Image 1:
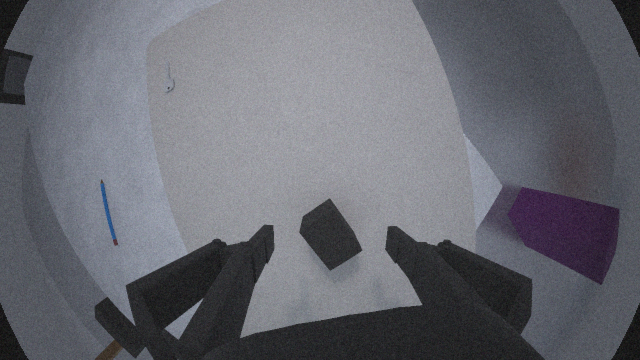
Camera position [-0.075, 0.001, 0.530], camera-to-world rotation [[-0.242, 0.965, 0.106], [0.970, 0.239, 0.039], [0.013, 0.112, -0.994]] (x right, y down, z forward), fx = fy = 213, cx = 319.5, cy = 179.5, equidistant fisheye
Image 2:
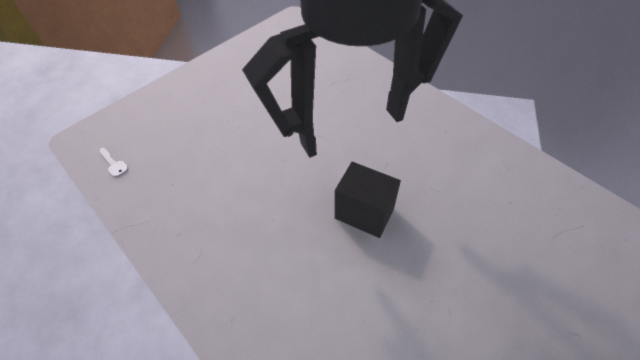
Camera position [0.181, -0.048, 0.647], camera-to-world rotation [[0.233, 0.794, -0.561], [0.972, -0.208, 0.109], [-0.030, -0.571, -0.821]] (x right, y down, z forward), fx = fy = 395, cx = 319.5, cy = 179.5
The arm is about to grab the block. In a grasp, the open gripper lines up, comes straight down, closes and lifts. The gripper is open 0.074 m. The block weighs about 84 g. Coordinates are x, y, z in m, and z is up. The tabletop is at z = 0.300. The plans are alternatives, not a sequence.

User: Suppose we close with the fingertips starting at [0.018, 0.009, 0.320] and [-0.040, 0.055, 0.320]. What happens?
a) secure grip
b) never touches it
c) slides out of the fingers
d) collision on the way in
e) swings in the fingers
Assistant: a

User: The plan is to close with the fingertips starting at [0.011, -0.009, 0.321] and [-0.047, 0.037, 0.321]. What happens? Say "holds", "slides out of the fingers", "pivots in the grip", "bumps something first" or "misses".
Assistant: holds

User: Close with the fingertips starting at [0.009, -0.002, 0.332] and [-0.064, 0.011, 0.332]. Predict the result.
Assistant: A finger catches its edge, and pushes it aside.
